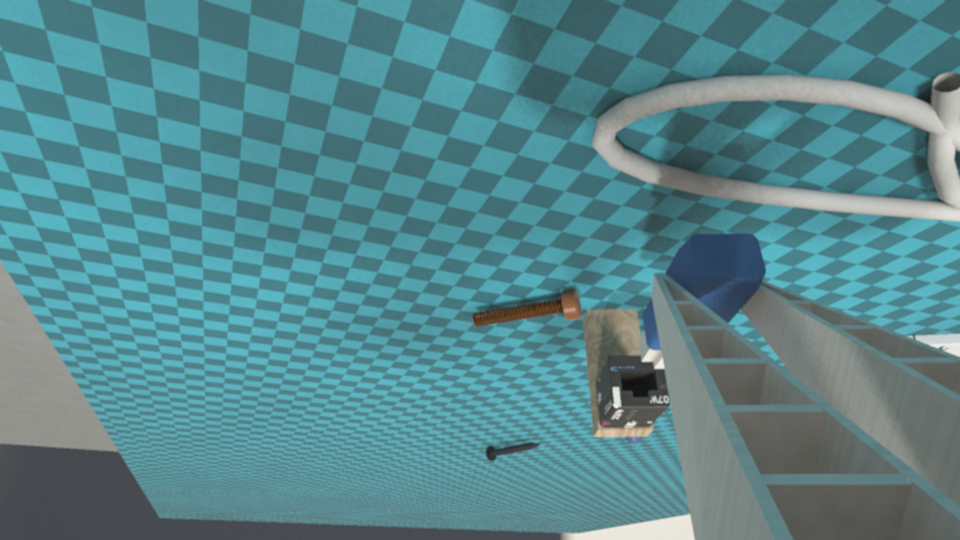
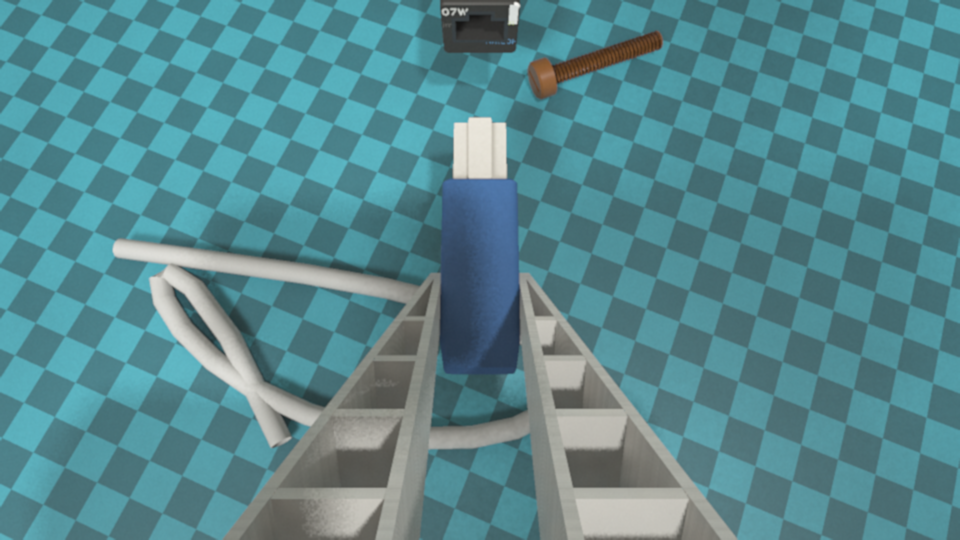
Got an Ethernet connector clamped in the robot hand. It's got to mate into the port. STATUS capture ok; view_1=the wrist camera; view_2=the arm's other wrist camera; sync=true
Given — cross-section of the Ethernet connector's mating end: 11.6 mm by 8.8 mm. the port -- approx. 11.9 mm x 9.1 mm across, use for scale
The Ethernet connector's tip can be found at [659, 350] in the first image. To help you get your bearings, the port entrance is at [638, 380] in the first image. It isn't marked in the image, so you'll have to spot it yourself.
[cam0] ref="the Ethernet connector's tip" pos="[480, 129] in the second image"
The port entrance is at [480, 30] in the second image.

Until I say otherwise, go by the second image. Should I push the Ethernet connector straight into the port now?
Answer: Yes. It's lined up and straight, so push it straight in.
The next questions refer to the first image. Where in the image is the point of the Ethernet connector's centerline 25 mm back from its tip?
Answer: [685, 315]
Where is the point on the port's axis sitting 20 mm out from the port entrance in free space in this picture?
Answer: [653, 359]
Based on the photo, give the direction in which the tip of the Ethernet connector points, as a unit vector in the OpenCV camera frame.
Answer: [0.01, 0.48, 0.88]
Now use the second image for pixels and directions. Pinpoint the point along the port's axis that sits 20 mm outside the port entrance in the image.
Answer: [480, 101]
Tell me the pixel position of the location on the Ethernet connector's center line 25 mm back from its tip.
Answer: [480, 230]
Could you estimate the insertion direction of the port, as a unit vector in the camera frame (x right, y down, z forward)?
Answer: [0.00, -0.96, 0.29]
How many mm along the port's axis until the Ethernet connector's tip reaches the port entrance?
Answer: 27.5 mm
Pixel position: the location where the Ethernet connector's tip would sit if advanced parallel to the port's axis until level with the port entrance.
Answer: [480, 30]
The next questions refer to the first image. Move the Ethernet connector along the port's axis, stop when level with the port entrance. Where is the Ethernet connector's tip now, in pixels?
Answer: [638, 380]
